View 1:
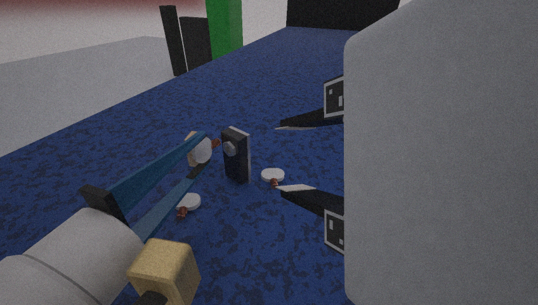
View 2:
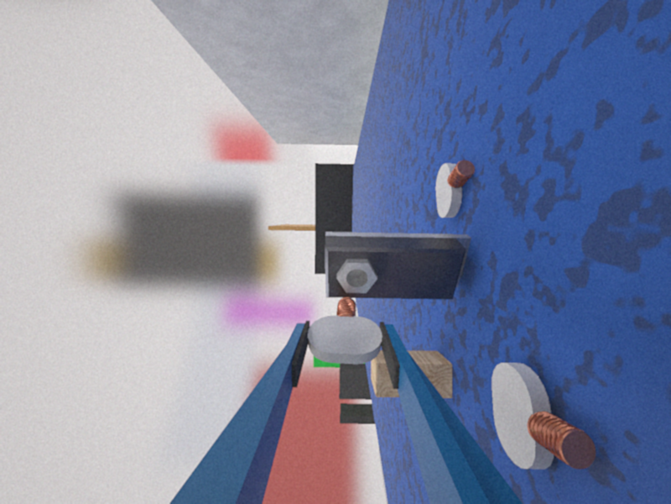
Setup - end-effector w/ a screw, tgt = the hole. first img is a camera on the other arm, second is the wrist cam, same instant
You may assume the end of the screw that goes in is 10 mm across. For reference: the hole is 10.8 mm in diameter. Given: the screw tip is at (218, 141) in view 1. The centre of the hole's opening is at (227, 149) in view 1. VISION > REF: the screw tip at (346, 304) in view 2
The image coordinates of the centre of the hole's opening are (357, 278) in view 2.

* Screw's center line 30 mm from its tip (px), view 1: (197, 151)
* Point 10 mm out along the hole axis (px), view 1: (221, 153)
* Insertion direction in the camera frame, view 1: [0.62, -0.44, 0.65]
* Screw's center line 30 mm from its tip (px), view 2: (344, 348)
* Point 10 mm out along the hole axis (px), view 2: (357, 290)
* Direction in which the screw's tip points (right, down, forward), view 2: [0.05, -0.48, 0.88]
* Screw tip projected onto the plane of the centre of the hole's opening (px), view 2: (346, 303)
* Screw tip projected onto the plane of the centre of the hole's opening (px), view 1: (218, 141)

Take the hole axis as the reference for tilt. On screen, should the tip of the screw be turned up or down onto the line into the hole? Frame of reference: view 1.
up

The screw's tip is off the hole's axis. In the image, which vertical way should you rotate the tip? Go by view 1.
Up

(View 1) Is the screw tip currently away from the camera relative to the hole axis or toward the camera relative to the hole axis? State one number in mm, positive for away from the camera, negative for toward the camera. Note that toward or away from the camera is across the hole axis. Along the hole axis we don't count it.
9

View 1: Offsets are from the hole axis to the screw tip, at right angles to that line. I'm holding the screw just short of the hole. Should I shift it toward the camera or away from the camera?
I should shift it toward the camera.

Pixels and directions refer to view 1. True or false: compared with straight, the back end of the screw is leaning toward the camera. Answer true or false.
true

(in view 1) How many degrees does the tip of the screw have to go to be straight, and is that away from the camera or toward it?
2°, toward the camera

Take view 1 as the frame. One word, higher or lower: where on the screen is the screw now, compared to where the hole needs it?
higher

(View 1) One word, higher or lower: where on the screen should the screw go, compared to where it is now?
lower

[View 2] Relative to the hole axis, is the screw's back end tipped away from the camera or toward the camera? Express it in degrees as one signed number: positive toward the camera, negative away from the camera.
0
